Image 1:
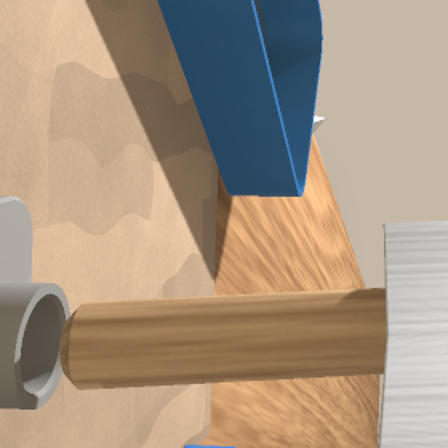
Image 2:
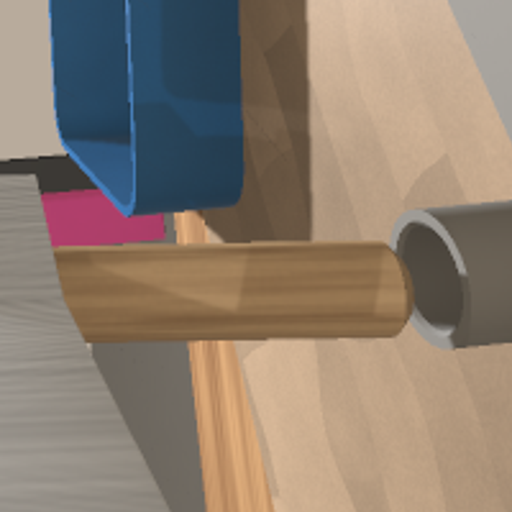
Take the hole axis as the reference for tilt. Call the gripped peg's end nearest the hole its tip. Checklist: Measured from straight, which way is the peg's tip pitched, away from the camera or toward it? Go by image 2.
The tip is pitched 4° toward the camera.
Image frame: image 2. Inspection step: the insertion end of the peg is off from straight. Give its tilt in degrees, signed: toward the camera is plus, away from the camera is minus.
4°
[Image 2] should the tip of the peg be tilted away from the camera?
yes
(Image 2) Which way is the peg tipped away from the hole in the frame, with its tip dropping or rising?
dropping
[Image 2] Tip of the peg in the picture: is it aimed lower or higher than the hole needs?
lower
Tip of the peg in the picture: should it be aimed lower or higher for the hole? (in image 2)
higher
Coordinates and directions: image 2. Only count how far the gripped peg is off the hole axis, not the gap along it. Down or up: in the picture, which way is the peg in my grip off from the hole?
down
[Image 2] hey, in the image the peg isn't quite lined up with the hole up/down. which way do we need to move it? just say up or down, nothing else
up
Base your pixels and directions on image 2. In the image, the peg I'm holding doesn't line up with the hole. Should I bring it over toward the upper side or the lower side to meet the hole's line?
upper
